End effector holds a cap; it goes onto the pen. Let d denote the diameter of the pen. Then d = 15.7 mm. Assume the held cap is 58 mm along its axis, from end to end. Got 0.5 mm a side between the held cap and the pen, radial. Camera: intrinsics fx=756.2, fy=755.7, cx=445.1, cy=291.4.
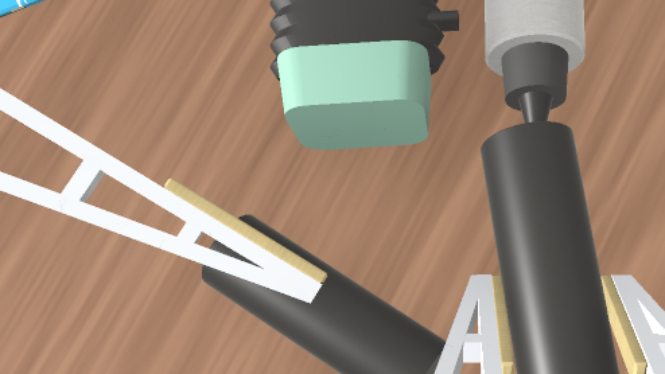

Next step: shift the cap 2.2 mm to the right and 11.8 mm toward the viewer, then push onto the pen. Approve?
No. That move goes the wrong way. Swing the cap's tail end 9° to the left, pivoting on its leading end. Move the cap 2.2 mm to the right and 11.8 mm away from the viewer. Then guide it straight on.
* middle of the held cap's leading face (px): (526, 141)
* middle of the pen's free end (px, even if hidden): (536, 125)
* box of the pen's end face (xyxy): [525, 121, 546, 130]
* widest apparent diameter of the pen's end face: 21 px
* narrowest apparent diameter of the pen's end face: 8 px
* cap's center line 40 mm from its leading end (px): (558, 325)
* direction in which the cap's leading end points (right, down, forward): [-0.14, -0.97, 0.21]
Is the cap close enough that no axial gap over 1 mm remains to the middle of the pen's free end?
no
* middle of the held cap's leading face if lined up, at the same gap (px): (536, 161)
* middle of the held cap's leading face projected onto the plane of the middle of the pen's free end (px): (525, 104)
